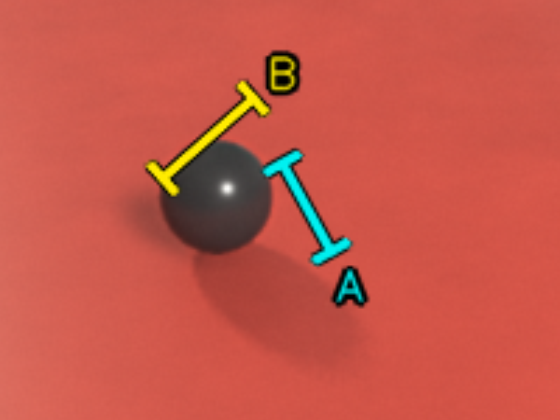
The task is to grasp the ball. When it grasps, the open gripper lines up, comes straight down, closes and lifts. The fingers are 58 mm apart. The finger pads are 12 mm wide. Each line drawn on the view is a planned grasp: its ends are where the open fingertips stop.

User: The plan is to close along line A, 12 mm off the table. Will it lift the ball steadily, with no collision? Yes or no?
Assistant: No
